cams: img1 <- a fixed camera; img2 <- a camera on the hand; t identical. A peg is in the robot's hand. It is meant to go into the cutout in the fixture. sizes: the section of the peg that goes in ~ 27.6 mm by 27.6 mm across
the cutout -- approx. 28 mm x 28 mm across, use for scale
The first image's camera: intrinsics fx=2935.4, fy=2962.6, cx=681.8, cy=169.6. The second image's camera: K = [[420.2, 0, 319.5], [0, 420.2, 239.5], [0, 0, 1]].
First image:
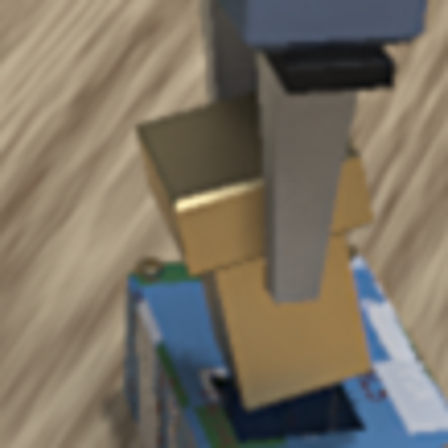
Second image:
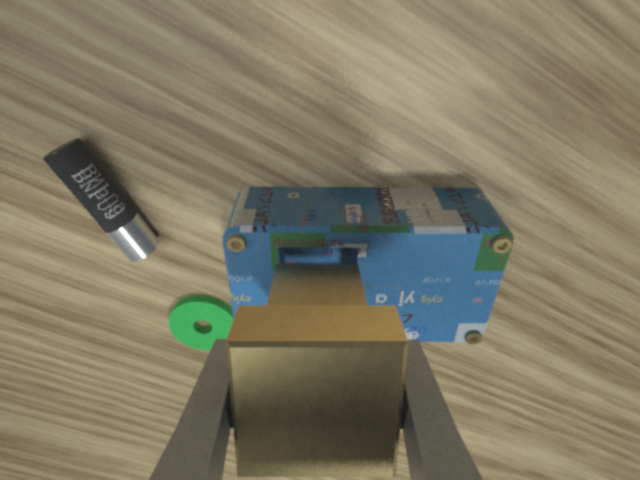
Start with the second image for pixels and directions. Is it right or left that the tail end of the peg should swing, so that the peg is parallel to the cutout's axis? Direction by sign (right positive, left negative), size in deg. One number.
0
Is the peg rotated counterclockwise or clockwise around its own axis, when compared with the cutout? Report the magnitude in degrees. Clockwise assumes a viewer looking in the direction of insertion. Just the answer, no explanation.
0°
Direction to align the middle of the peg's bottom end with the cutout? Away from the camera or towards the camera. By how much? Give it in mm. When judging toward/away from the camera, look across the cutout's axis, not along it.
Towards, 1 mm
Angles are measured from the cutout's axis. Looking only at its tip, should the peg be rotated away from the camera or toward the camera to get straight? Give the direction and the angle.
Toward the camera, 14°
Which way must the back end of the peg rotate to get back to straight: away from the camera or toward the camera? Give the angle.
Away from the camera, 14°
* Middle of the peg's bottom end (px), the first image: (294, 362)
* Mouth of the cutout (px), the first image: (286, 403)
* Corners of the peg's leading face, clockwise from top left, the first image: (223, 350), (335, 316), (366, 374), (251, 409)
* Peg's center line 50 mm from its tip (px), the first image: (250, 159)
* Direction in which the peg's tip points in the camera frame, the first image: [0.11, 0.86, 0.50]
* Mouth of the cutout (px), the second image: (318, 278)
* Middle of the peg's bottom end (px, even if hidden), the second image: (316, 299)
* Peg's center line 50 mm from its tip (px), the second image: (316, 400)
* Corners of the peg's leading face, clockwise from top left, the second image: (279, 266), (354, 266), (351, 330), (281, 330)
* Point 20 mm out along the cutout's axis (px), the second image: (318, 316)
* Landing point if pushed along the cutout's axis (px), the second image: (317, 280)
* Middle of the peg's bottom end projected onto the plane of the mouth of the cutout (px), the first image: (291, 403)
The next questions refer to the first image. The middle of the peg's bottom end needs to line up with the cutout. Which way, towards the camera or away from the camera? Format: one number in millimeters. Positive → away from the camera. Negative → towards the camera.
0
